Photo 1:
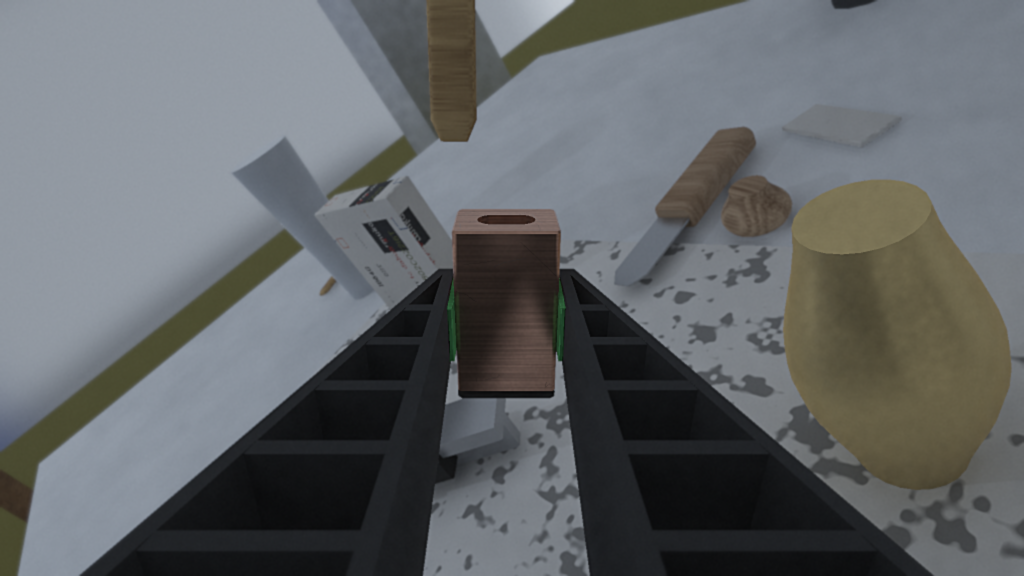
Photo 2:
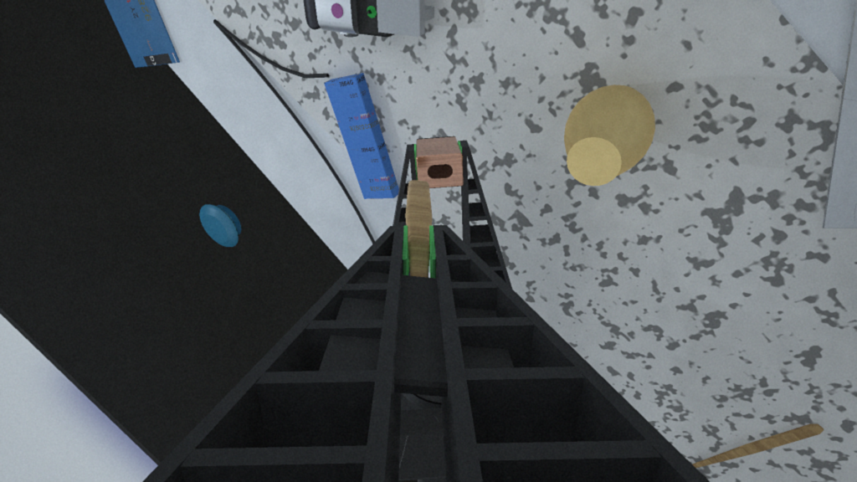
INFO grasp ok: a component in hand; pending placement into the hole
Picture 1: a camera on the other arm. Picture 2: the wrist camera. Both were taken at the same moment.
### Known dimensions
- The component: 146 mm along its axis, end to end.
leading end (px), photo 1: (454, 141)
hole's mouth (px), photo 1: (506, 219)
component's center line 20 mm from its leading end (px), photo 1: (451, 27)
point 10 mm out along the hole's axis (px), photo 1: (506, 170)
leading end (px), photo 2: (418, 183)
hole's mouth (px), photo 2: (440, 171)
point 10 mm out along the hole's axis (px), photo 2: (441, 177)
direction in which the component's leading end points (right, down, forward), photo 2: [-0.01, -0.32, 0.95]
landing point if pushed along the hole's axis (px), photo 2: (418, 173)
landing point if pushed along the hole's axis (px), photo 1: (457, 219)

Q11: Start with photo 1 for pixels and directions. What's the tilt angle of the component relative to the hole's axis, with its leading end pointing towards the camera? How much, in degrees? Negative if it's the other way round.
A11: 5

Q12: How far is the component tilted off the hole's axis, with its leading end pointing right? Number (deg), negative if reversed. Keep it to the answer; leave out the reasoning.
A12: 0

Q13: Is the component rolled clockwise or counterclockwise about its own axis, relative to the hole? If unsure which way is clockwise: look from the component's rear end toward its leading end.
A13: clockwise

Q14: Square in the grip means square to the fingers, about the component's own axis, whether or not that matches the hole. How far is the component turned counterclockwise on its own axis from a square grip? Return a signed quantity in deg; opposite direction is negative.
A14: -7
